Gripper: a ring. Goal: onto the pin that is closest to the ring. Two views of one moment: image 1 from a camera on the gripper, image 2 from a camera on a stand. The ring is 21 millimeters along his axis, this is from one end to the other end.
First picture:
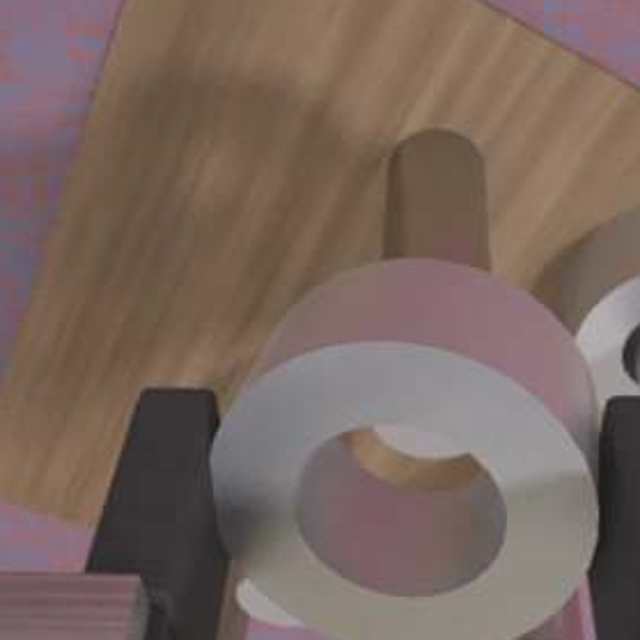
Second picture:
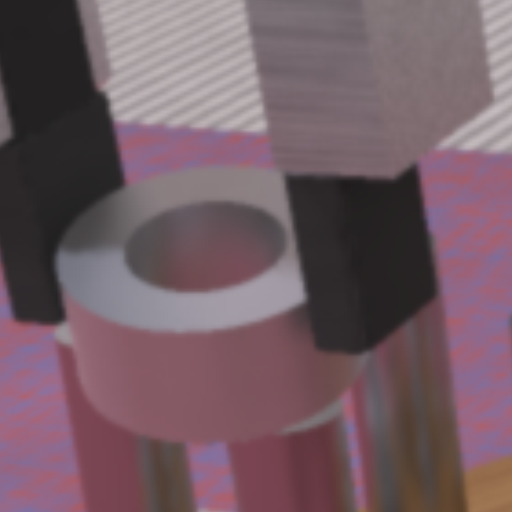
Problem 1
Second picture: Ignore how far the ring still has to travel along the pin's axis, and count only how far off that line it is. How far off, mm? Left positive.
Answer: 7.6 mm
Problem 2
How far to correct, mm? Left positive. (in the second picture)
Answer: -7.6 mm
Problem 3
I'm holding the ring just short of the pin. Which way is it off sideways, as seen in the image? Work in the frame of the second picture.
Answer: Left.
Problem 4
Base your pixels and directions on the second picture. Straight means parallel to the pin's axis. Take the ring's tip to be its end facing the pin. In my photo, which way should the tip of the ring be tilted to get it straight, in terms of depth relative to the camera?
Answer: Toward the camera
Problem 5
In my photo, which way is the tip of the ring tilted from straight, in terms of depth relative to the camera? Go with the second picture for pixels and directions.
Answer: Away from the camera
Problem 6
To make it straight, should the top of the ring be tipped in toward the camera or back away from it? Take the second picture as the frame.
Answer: It should be tipped 15 degrees back away from the camera.
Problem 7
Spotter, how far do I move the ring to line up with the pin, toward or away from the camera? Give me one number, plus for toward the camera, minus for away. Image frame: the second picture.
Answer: -13.7 mm
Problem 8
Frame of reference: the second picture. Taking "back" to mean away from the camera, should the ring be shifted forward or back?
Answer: back
